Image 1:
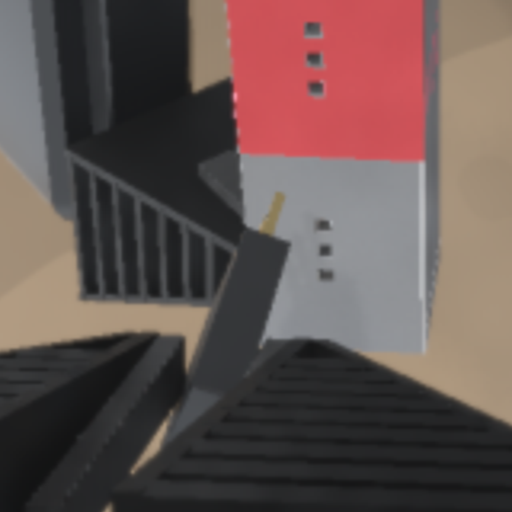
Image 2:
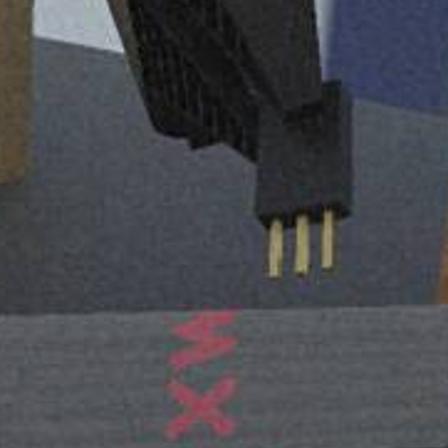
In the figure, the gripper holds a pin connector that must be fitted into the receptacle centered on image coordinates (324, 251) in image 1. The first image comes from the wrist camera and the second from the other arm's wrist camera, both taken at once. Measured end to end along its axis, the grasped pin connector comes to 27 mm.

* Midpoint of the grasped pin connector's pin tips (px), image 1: [268, 220]
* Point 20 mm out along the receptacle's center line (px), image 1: [286, 389]
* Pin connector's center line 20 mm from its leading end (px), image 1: [217, 372]
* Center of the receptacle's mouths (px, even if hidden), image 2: [378, 335]
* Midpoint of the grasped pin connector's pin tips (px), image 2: [301, 273]
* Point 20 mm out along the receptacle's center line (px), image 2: [371, 194]
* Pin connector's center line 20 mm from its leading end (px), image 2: [305, 136]
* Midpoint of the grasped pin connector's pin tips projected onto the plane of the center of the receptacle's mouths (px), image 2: [301, 323]
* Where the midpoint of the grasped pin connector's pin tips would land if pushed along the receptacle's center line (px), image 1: [282, 181]
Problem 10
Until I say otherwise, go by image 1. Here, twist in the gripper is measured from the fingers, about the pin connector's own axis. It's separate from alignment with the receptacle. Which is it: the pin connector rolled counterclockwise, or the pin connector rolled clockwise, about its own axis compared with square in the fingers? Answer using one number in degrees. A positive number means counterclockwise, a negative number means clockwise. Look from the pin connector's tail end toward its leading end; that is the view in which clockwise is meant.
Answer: -23
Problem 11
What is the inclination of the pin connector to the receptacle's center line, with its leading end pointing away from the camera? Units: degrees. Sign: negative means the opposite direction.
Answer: -2
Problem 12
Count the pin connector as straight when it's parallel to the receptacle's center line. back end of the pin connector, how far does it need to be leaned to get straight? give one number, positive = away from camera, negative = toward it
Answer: -2°
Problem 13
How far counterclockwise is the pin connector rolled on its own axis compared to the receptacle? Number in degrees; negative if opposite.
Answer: -23
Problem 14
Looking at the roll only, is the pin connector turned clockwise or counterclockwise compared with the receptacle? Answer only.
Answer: Clockwise
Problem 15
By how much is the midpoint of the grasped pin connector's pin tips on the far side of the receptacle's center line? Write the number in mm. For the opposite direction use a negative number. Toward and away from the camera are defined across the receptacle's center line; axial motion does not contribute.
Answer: -7.8
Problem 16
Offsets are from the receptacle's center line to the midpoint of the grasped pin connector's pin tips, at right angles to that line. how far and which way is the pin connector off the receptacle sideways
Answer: 6.6 mm left
